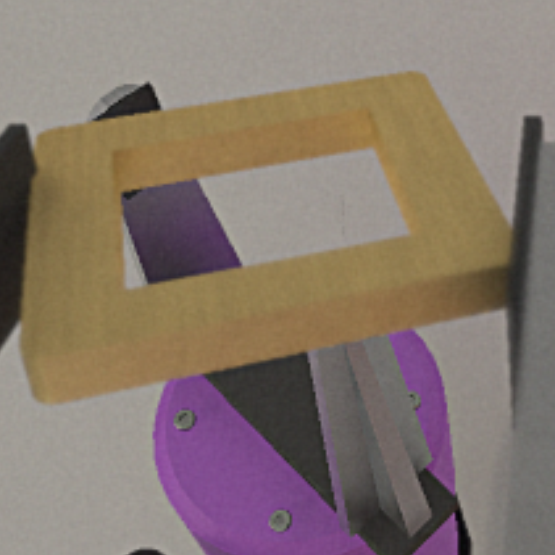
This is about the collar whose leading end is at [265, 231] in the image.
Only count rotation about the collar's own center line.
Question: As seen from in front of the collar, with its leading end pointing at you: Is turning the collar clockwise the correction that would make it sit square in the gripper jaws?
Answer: No
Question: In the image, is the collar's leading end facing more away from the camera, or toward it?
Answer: Away
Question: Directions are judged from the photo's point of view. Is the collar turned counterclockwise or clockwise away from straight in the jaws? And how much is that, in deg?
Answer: 19.4° counterclockwise
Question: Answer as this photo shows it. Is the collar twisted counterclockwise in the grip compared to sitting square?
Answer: Yes
